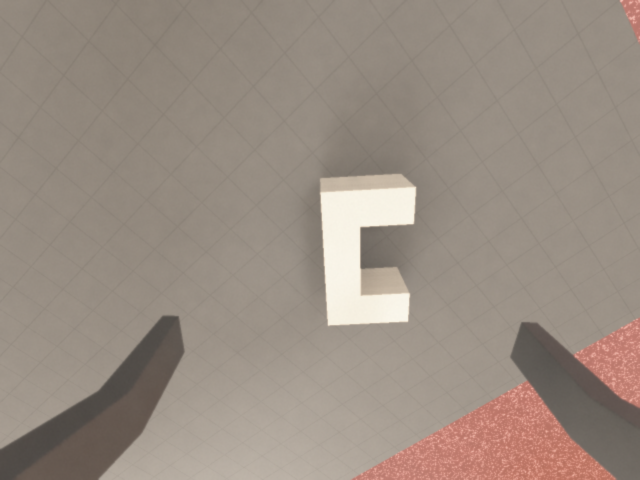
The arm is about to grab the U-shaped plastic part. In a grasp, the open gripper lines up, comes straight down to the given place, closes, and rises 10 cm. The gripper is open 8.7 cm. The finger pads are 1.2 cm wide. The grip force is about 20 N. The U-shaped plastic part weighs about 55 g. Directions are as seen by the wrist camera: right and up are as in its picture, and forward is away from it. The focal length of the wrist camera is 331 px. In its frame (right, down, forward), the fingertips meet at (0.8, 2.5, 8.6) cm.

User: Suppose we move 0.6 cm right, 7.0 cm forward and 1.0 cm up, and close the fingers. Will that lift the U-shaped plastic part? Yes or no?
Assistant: No

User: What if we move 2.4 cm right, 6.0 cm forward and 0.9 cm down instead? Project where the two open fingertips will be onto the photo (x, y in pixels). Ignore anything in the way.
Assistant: (293, 316) and (489, 319)

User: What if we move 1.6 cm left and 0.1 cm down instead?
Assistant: (120, 337) and (455, 343)
